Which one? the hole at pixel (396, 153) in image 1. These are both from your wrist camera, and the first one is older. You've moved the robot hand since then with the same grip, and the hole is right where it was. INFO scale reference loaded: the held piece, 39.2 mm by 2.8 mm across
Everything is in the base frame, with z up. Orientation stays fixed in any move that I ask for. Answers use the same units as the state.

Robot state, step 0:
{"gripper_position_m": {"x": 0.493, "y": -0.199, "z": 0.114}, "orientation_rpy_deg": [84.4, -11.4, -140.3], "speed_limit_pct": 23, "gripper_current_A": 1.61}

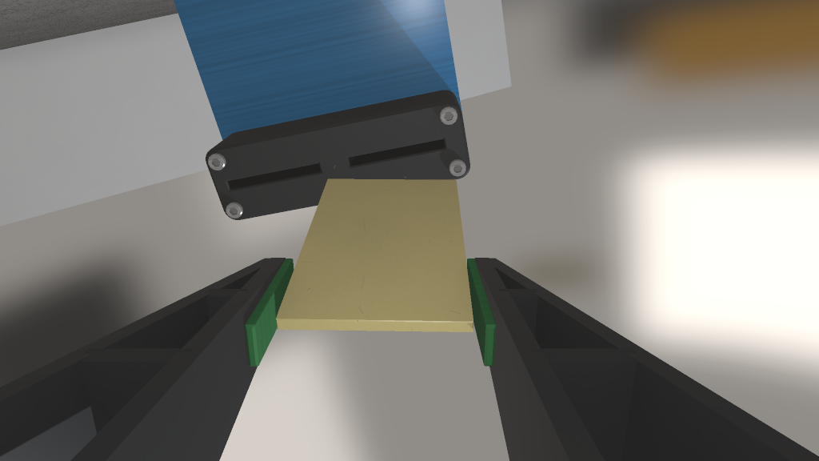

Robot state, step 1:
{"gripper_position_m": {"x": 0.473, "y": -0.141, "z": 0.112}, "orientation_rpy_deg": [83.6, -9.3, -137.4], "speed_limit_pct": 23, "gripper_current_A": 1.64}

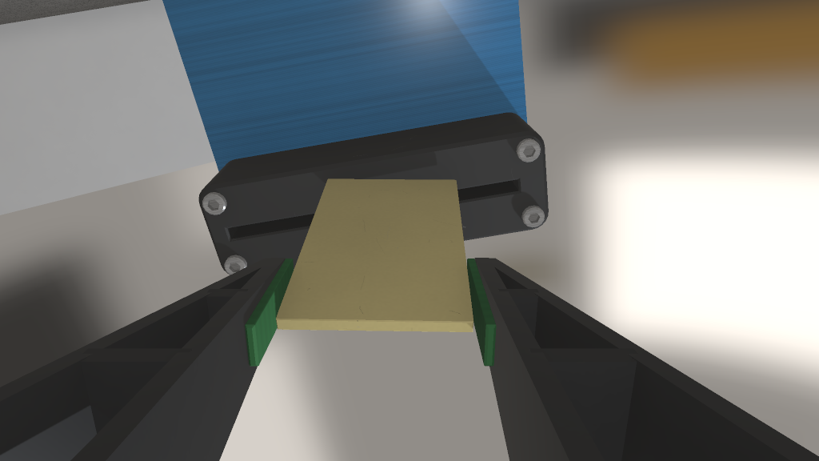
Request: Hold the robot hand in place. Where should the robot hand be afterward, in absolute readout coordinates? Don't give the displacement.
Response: {"x": 0.473, "y": -0.141, "z": 0.112}

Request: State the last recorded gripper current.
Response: 1.64 A

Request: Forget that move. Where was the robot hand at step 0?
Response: {"x": 0.493, "y": -0.199, "z": 0.114}
